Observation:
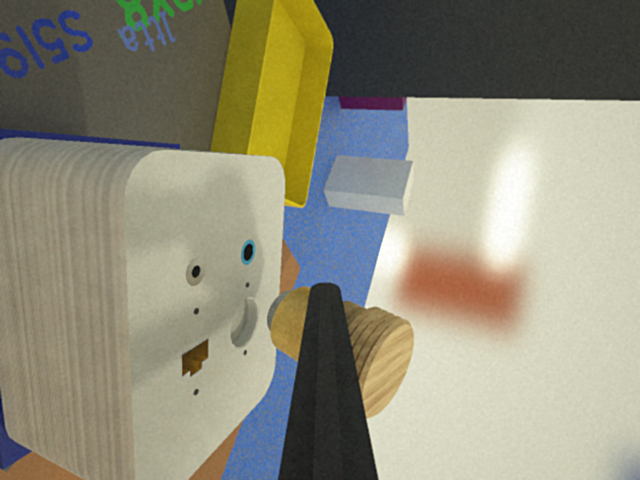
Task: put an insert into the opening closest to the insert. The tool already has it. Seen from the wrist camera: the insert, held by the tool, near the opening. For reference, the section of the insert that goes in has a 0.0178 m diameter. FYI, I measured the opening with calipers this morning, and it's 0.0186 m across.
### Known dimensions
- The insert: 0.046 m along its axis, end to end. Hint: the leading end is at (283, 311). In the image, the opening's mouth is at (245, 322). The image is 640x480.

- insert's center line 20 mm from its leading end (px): (324, 334)
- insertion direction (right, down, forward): [-0.92, -0.15, 0.35]
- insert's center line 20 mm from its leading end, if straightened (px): (334, 324)
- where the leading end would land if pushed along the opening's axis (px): (251, 303)
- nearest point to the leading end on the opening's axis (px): (278, 331)

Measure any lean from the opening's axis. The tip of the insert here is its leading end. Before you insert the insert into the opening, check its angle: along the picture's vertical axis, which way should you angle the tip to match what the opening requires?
Down

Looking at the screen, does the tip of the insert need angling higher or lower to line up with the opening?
Lower

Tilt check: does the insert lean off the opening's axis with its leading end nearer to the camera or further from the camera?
further

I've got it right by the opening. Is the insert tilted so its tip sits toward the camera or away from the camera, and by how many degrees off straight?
Tip away from the camera, 14°
